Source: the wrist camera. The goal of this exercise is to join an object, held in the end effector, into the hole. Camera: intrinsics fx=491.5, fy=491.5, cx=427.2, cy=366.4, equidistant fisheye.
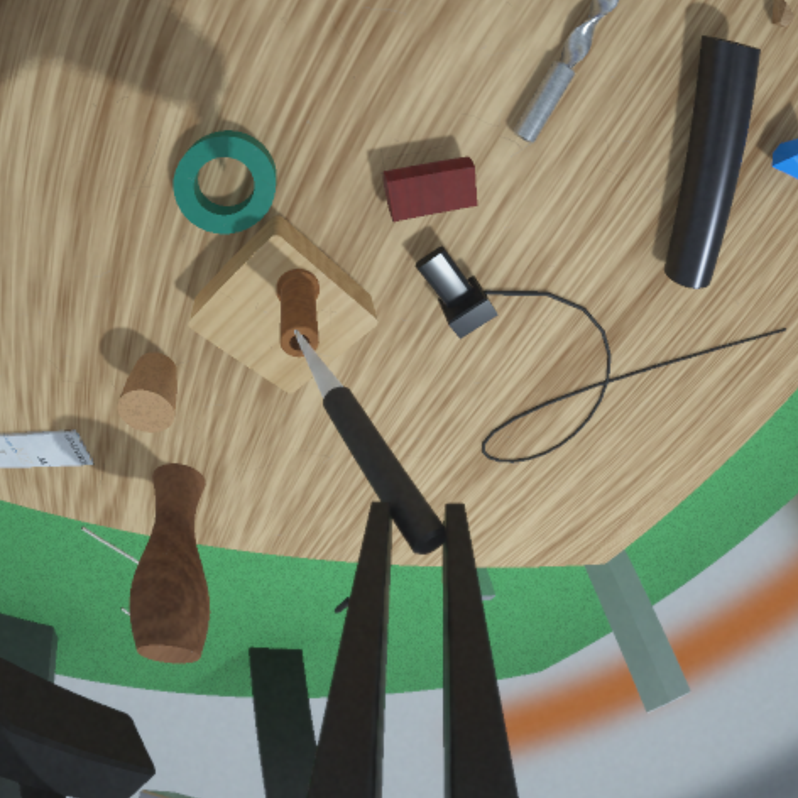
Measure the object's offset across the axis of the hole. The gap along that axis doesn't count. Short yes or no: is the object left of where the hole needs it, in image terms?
Yes
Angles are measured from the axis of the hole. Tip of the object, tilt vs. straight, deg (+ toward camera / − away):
-3°
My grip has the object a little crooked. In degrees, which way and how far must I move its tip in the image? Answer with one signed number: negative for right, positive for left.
-17°
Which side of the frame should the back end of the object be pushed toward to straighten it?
Left
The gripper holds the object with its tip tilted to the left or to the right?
The tip is tilted to the left.
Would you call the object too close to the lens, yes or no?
Yes
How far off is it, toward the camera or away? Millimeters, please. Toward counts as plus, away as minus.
+13.8 mm
